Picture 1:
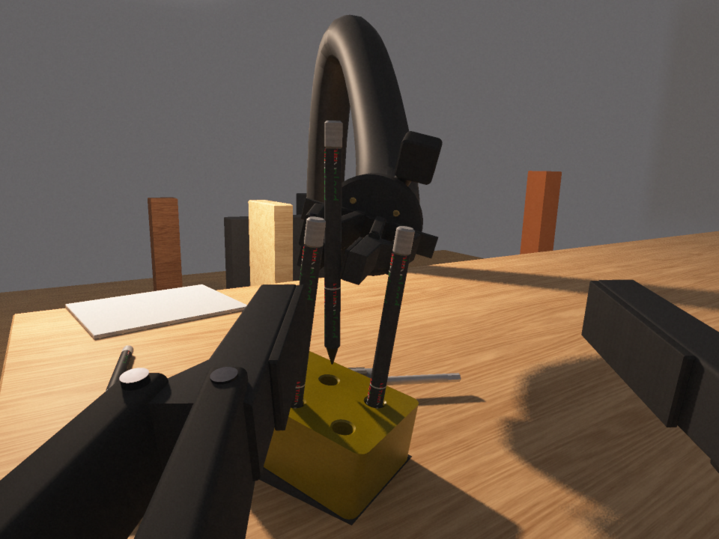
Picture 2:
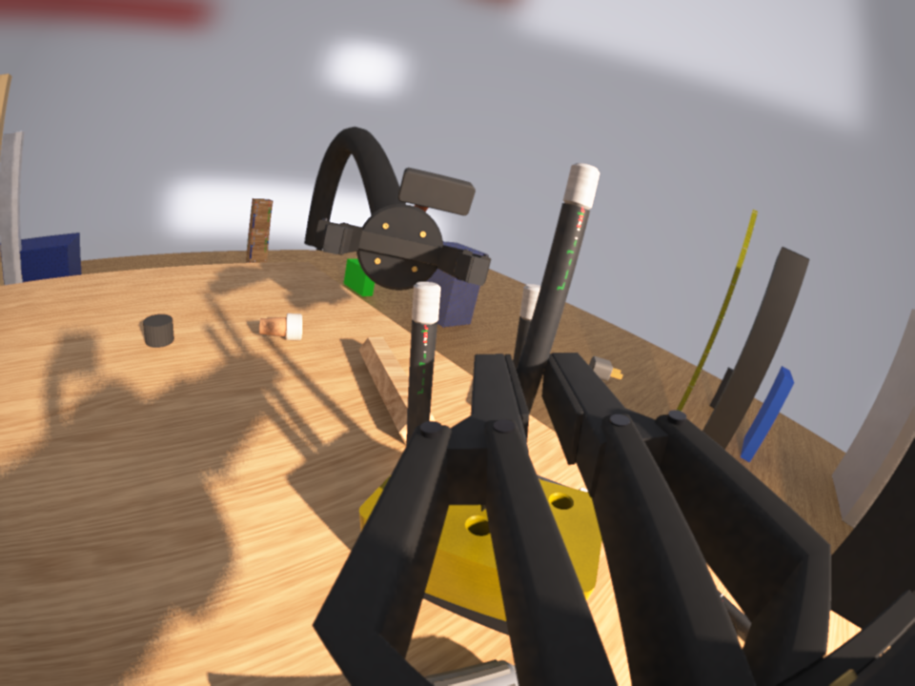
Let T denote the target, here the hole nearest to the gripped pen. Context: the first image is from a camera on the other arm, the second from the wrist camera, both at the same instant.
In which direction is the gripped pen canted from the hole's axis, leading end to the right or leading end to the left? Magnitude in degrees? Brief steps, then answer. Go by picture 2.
Leading end at (481, 510)
50 mm back along its center line: (518, 406)
If it were straight, that would be at (500, 404)
The difference has a component of 18.0 px to the right
At about 2.94 px/mm, that's 18.0 / 2.94 = 6.1 mm
Its back end leans asin(6.1 / 50) = 7° that way, so its leading end points to the left
=> left, 7°

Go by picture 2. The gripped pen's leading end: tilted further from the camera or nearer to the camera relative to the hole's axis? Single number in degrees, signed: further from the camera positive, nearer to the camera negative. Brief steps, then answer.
Leading end at (481, 510)
50 mm back along its center line: (518, 406)
If it were straight, that would be at (500, 404)
The difference has a component of 2.0 px further from the camera
At about 1.38 px/mm, that's 2.0 / 1.38 = 1.4 mm
Its back end leans asin(1.4 / 50) = 2° that way, so its leading end points nearer to the camera
=> -2
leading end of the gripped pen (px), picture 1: (332, 364)
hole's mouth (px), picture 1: (329, 379)
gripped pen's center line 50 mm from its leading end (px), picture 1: (332, 279)
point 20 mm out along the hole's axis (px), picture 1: (333, 348)
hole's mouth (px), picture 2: (479, 525)
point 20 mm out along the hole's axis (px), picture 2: (486, 491)
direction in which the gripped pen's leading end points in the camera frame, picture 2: [-0.22, 0.92, 0.32]
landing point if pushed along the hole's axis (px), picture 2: (478, 526)
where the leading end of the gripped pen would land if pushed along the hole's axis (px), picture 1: (329, 379)

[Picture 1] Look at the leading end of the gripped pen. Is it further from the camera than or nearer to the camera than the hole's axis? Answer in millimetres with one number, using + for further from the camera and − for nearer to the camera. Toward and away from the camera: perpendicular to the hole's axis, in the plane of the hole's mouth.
0.5
